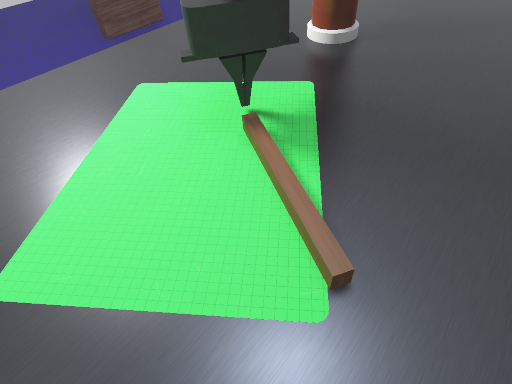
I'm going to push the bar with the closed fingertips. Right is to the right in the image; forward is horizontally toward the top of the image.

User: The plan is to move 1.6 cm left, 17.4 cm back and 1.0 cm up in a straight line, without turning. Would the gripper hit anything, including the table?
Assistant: Yes.
